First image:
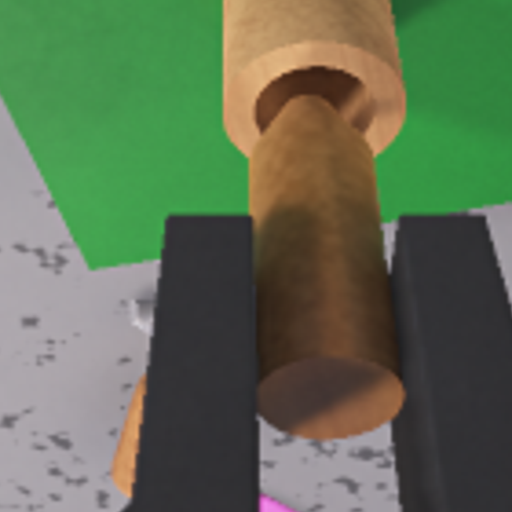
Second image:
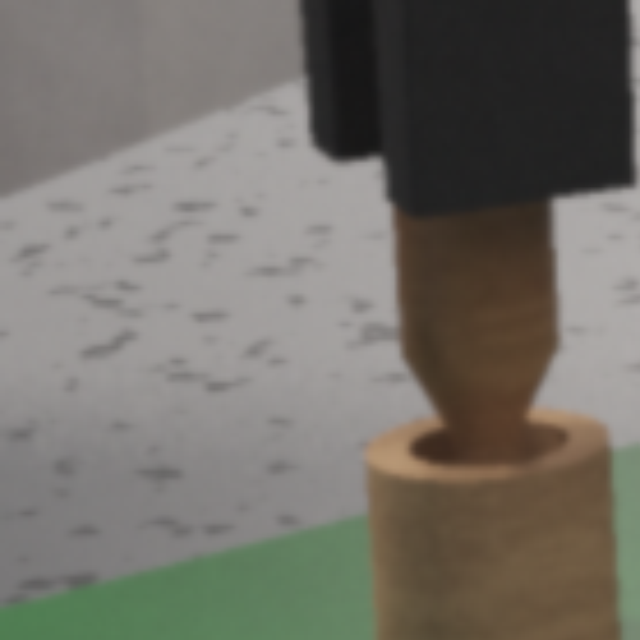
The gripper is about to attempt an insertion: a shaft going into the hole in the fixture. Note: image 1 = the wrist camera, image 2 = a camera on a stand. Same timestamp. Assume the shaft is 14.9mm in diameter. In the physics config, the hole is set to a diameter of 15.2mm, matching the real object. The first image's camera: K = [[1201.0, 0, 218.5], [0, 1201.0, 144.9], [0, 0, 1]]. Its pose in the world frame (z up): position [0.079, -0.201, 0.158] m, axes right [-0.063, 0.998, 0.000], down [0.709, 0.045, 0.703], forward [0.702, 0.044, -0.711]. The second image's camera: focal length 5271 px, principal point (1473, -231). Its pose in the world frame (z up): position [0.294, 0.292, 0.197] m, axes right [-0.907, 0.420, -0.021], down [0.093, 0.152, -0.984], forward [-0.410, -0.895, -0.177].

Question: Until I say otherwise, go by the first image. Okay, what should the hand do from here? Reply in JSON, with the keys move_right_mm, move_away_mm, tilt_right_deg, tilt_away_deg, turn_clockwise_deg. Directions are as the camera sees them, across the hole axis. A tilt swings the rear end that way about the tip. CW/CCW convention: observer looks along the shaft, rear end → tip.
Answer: {"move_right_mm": 0.9, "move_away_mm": 0.2, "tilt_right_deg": 0, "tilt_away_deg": 0, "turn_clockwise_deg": 0}
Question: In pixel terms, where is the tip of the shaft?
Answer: (307, 112)
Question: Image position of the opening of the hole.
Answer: (314, 112)
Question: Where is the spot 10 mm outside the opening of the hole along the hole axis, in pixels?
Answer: (319, 169)
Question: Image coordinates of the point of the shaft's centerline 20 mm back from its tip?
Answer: (316, 233)
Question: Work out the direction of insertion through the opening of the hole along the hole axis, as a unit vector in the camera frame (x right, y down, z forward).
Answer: [0.00, -0.70, 0.71]
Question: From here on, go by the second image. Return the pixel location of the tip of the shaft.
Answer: (485, 438)
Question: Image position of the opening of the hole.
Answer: (488, 443)
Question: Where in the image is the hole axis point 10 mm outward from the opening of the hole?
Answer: (482, 340)
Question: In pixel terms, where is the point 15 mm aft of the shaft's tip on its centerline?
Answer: (477, 285)
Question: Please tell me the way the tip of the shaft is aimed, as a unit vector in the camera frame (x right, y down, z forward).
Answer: [0.02, 0.98, 0.18]
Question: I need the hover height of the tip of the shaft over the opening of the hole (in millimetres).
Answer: 0.1
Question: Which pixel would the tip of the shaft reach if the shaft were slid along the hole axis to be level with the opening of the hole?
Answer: (485, 440)
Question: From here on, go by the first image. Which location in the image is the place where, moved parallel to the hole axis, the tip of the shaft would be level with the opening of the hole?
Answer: (306, 111)
